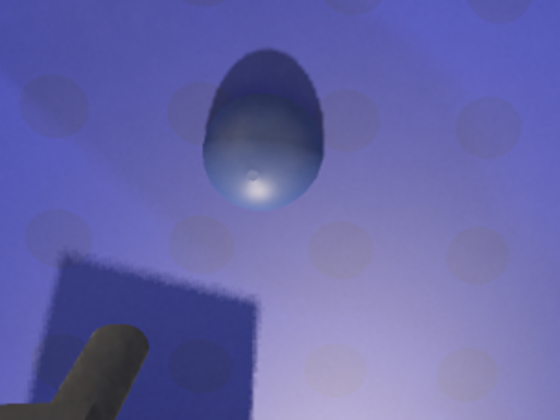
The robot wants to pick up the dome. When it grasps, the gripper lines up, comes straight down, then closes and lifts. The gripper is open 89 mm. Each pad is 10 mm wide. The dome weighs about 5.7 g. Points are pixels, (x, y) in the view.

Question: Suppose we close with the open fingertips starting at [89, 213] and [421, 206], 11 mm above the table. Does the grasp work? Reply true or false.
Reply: false
